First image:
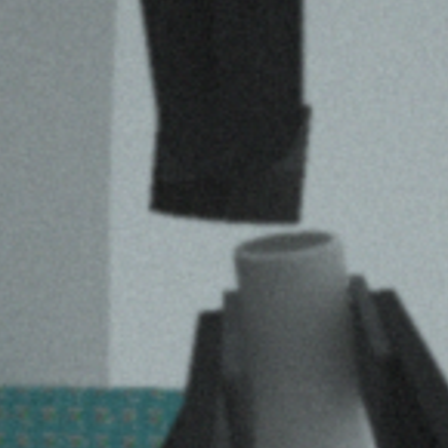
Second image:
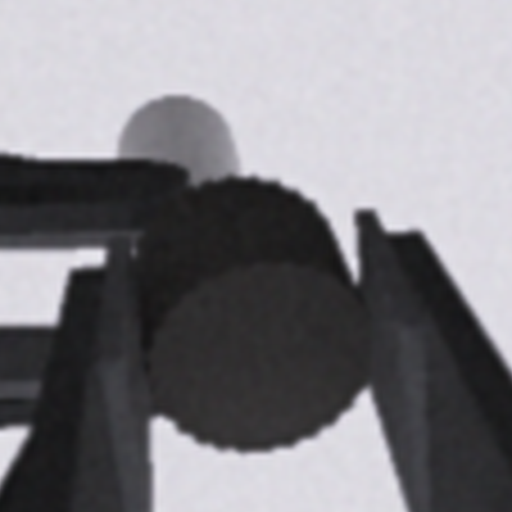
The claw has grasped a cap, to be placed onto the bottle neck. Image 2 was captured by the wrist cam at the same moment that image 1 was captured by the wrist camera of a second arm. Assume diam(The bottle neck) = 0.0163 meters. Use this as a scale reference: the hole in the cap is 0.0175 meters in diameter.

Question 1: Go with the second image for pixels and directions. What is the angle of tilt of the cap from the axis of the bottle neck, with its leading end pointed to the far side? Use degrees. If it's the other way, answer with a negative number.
-13
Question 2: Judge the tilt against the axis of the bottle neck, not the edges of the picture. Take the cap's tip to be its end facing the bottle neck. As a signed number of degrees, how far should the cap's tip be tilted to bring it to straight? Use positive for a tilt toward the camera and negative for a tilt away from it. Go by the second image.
-13°
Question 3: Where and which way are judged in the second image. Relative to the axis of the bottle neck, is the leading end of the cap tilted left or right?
Left
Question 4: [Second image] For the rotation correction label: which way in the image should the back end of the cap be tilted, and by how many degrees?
Left, 4°
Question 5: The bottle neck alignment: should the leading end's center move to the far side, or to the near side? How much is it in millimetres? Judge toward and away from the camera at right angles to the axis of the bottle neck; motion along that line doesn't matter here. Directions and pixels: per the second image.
Far side, 8.3 mm
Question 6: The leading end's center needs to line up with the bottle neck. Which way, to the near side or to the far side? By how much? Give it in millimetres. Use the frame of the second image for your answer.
Far side, 8.3 mm
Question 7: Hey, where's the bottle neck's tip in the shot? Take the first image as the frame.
[287, 242]
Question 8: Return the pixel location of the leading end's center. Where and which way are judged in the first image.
[224, 215]
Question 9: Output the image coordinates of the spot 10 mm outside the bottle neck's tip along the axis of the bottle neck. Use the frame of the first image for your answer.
[279, 175]
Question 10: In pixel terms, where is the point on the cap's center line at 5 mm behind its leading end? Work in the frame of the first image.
[227, 182]
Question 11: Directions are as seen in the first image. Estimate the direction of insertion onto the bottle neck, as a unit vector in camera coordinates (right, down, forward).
[0.11, 0.95, 0.30]
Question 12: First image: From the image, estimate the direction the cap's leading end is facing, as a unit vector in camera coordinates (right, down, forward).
[-0.10, 0.97, 0.20]
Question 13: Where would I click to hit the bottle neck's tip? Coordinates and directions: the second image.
[193, 332]
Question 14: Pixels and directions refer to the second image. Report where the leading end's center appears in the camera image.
[235, 268]
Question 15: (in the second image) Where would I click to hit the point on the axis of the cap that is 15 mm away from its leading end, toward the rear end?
[258, 347]
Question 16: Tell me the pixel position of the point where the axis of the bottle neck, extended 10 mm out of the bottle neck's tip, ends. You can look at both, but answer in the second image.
[196, 366]
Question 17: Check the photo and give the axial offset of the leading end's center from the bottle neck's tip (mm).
4.4 mm
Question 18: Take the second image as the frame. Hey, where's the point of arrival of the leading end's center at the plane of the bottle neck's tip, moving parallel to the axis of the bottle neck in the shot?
[232, 256]
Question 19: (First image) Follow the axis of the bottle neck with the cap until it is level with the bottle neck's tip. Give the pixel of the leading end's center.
[228, 243]
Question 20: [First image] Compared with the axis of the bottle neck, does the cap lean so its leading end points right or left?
Left
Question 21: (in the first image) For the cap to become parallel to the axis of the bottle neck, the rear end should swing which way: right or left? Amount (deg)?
Left, 13°
